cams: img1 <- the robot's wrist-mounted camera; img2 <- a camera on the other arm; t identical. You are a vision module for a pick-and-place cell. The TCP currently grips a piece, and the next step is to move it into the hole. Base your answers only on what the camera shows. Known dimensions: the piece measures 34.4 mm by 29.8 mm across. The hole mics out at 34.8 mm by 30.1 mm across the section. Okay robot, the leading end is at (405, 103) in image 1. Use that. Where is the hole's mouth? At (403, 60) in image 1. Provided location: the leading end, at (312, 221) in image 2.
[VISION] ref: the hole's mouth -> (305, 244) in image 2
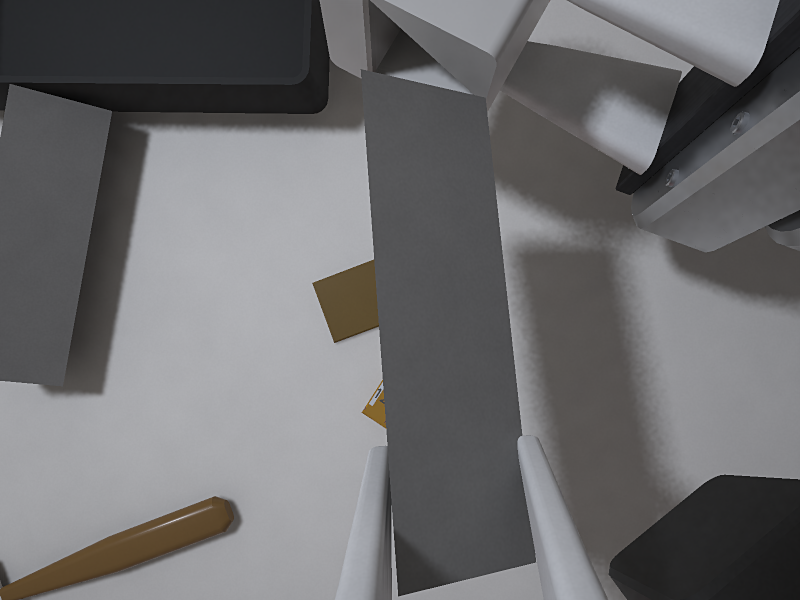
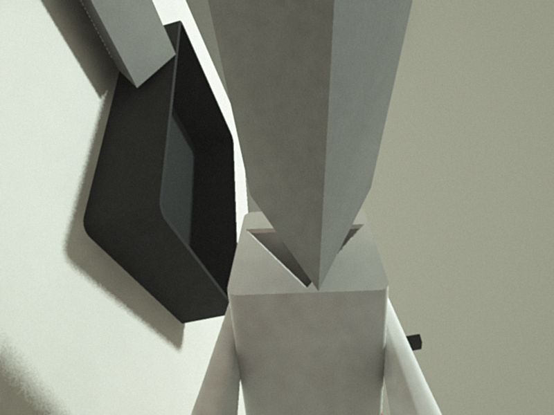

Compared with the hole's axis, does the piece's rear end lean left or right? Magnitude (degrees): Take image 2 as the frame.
Right, 1°

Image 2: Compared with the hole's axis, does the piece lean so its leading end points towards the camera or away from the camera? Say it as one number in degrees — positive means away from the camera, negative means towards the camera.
33

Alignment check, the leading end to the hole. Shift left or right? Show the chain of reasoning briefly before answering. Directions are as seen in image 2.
Leading end at (312, 221), hole at (305, 244)
Gap along the axis ≈ 11.0 mm
Pushed straight in, it lands at (313, 255)
Its miss has a component of 8.4 px right
Scale that way ≈ 3.44 px/mm
Offset = 8.4 / 3.44 = 2.4 mm
Answer: Left

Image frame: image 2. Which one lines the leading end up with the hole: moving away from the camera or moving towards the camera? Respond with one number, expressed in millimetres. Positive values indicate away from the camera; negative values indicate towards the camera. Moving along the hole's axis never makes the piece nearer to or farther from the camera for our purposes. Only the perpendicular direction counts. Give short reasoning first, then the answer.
Image 2: leading end at (312, 221), hole at (305, 244)
Image 1: leading end at (405, 103), hole at (403, 60)
Let g be the gap along the axis, d the offset away from image 2's camera, and s the offset to the right in image 2
s ≈ 2.4 mm
In image 2 it looks 6.0 mm out along the axis: 0.86 g + 0.51 d - 0.01 s = 6.0
In image 1 it looks 5.8 mm across the axis (right is positive): -0.97 d - 0.25 s = 5.8
Solving: g = 10.9 mm, d = -6.6 mm
Answer: 6.6

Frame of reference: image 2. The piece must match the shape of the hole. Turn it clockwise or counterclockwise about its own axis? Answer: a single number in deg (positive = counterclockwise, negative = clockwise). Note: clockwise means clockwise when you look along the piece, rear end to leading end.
-1

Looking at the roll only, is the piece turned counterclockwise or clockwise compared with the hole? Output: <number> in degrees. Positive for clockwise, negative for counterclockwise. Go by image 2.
-1
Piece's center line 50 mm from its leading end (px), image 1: (422, 302)
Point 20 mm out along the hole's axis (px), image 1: (364, 125)
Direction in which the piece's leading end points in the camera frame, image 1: [-0.08, -0.98, 0.18]
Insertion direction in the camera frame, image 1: [0.48, -0.86, 0.15]
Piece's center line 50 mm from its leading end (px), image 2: (314, 81)
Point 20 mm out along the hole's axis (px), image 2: (302, 182)
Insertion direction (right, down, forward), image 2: [0.07, 0.90, 0.43]
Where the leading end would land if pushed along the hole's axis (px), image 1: (426, 67)
